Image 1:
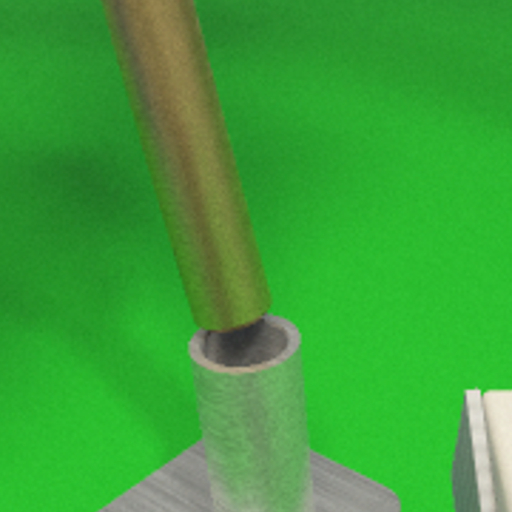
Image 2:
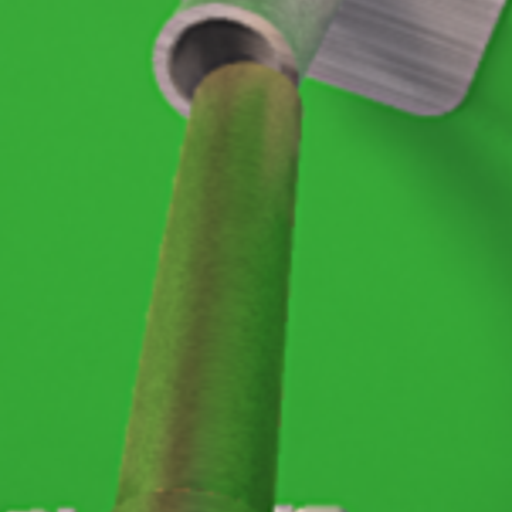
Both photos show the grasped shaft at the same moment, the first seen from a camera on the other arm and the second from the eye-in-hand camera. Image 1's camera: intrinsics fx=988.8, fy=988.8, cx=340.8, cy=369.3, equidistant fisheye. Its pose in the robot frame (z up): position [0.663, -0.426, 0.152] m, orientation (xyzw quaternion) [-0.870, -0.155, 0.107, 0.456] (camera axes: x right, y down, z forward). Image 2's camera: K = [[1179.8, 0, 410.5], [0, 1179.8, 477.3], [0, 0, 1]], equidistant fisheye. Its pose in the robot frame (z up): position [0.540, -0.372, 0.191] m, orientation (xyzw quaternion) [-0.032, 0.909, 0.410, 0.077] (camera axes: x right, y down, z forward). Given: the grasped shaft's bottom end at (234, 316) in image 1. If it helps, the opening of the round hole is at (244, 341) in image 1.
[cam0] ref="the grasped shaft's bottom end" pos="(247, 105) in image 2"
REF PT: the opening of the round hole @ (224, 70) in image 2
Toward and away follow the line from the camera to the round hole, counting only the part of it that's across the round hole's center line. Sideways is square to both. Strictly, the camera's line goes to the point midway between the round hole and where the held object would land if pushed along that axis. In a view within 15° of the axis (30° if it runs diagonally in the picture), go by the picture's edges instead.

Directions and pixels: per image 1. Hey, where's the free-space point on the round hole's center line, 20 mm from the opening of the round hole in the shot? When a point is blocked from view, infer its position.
(233, 241)
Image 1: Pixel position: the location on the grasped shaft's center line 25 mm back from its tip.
(198, 188)
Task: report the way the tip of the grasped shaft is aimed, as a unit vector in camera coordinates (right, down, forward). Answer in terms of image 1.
[0.21, 0.86, 0.46]
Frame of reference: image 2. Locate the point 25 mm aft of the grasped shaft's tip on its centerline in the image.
(231, 220)
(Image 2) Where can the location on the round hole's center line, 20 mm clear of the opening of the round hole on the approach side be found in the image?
(177, 150)
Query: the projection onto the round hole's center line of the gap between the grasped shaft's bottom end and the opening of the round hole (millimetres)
2.4
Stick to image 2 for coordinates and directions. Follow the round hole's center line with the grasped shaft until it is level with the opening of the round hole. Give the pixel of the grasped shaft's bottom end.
(252, 96)
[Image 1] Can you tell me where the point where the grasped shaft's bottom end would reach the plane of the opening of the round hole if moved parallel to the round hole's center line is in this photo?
(236, 327)
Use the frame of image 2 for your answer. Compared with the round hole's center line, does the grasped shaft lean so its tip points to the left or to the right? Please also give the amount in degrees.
11 deg left
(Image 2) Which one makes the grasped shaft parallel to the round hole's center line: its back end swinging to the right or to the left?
left
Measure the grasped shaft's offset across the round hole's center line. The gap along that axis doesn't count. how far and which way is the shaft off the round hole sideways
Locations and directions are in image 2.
5.0 mm right
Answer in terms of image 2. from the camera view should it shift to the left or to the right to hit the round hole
to the left
